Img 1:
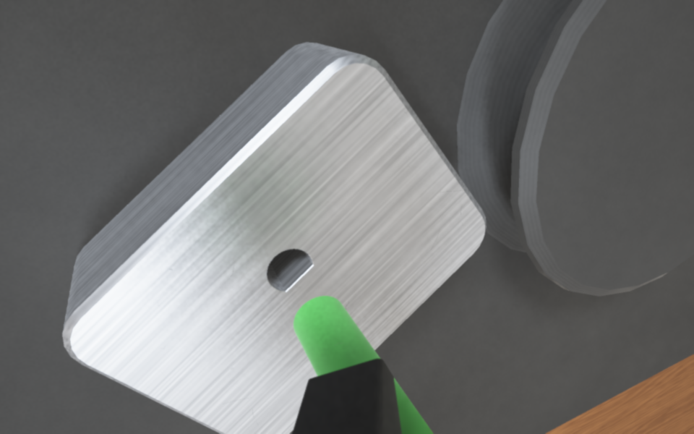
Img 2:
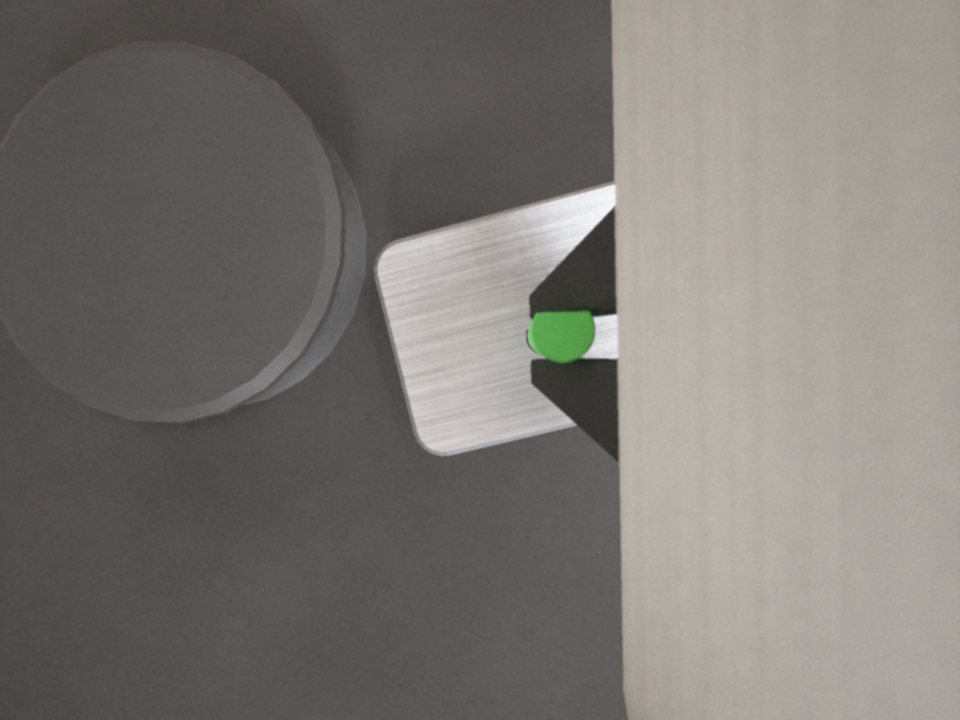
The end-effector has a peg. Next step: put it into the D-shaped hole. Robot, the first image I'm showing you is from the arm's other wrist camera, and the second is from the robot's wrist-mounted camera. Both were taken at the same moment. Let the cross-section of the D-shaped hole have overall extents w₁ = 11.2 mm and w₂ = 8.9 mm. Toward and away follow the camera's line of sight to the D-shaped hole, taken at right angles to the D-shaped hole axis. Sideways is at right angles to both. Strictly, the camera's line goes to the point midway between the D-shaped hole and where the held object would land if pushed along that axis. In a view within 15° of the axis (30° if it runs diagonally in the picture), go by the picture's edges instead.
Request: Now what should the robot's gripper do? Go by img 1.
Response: Roll the peg 13 degrees counterclockwise, as seen from its rear end. Then slide it straight in.
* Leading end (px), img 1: [318, 318]
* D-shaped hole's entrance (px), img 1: [290, 270]
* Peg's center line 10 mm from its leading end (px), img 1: [337, 349]
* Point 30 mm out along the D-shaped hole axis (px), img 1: [338, 350]
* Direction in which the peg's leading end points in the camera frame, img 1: [-0.39, -0.39, 0.84]
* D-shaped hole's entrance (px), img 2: [544, 336]
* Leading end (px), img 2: [547, 335]
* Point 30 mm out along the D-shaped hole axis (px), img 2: [549, 334]
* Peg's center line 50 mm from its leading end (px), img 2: [562, 330]
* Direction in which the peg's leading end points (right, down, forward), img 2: [0.08, -0.03, 1.00]
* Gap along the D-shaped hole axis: 19.7 mm
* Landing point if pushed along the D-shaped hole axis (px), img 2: [544, 336]
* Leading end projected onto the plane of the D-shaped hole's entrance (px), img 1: [289, 270]
